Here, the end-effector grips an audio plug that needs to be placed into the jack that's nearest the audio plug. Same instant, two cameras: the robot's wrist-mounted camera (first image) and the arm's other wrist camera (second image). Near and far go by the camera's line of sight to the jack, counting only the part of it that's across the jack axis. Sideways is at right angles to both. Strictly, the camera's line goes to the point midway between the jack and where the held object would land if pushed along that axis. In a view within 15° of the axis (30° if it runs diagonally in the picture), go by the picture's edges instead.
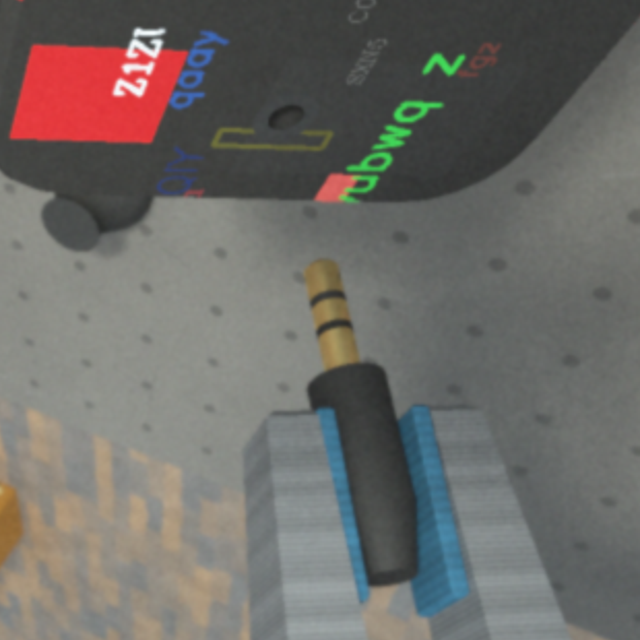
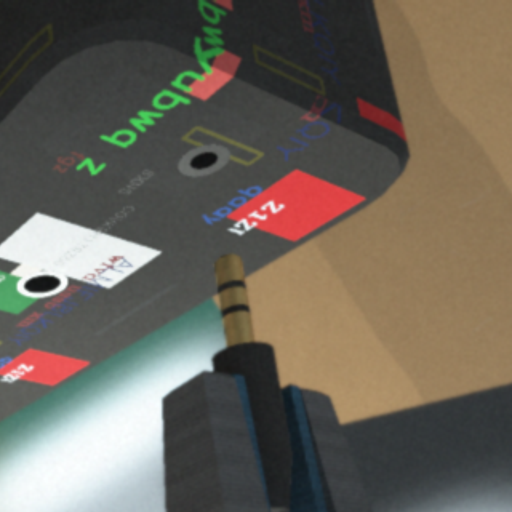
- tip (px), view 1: (319, 265)
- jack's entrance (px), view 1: (285, 117)
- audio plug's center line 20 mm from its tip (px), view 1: (357, 435)
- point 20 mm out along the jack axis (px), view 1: (320, 270)
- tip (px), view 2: (227, 258)
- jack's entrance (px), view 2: (203, 160)
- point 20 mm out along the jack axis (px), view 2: (223, 285)
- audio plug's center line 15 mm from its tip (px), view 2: (243, 362)
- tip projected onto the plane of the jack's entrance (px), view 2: (209, 147)
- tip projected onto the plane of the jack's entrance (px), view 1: (290, 133)

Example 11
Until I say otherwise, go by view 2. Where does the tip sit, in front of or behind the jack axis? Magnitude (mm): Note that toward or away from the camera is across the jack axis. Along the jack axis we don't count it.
2.7 mm in front

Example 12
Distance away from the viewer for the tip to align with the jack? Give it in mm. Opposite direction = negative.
2.7

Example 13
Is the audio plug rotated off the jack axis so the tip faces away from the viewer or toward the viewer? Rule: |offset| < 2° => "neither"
neither

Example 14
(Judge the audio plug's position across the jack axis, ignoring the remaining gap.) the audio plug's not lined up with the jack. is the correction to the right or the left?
to the left

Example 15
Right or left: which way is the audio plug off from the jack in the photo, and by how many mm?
Right, 1.0 mm

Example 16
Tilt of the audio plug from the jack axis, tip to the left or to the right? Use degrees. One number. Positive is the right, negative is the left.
0

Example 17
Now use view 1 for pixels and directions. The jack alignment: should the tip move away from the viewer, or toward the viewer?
toward

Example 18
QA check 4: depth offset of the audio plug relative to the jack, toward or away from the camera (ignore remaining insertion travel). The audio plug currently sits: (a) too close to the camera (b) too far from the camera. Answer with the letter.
b
